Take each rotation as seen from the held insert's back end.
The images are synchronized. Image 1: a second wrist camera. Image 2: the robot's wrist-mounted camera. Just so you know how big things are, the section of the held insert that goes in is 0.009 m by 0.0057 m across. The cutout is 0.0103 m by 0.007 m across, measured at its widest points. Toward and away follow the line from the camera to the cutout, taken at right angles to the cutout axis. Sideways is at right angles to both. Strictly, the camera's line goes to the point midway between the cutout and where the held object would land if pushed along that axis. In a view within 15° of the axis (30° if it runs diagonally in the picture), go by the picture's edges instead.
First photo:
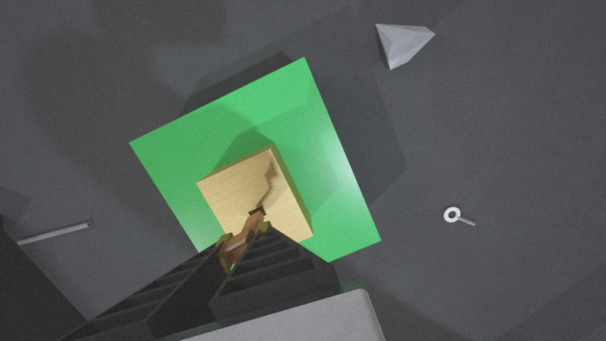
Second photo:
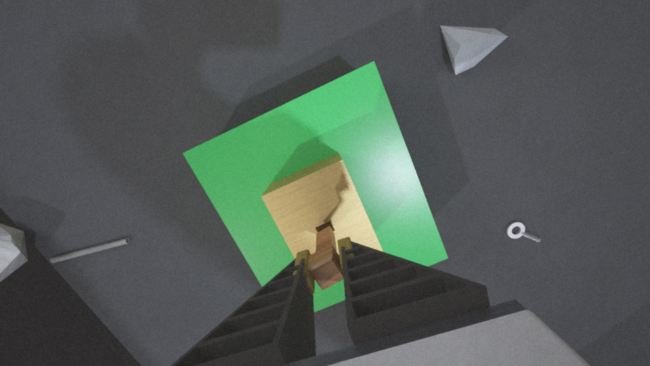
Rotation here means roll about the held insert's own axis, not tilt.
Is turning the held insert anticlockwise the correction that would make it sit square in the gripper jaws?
no

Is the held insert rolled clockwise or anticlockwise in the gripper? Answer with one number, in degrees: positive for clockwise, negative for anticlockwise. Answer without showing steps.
-13
